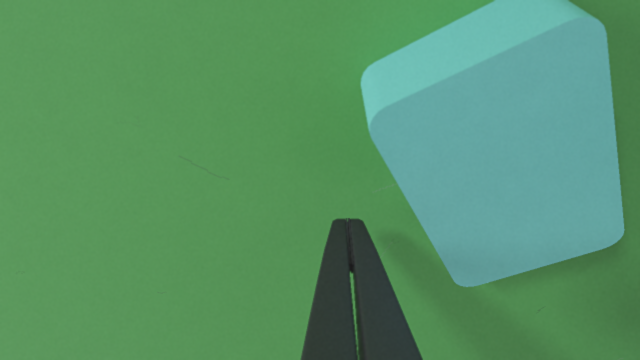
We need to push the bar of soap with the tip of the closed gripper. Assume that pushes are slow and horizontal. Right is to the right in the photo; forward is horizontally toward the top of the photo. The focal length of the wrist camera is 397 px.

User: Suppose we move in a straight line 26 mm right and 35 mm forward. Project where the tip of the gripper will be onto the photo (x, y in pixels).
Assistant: (449, 133)

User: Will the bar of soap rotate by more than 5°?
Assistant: Yes
